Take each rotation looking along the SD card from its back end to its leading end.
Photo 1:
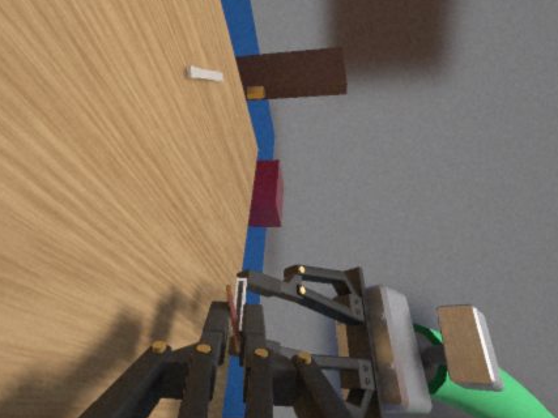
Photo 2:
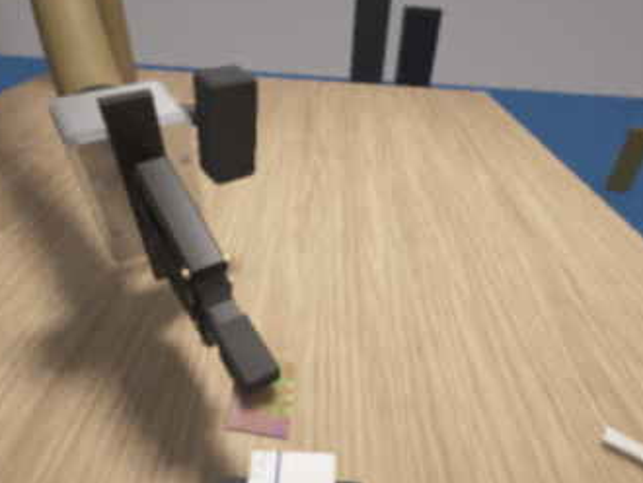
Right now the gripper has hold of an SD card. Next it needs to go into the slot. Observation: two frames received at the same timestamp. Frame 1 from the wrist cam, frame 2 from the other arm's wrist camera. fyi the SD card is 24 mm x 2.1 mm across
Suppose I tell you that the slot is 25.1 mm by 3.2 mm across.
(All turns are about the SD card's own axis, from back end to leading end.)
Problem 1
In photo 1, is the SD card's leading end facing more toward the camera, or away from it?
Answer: away

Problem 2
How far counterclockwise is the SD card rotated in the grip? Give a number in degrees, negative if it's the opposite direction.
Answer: +19
